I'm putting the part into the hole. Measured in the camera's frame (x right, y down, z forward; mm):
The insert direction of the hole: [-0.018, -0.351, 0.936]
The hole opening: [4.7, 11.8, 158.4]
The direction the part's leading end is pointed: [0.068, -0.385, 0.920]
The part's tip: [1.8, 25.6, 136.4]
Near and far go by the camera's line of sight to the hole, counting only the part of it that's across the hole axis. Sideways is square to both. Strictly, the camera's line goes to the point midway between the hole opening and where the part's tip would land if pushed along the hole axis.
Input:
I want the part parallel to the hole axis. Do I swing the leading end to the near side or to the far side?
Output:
far side
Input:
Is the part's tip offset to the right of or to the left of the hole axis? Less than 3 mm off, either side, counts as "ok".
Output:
left
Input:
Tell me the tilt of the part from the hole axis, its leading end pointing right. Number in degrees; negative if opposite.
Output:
+5
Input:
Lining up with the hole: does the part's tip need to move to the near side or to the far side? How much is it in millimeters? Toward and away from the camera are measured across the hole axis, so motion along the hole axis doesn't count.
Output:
near side, 5 mm
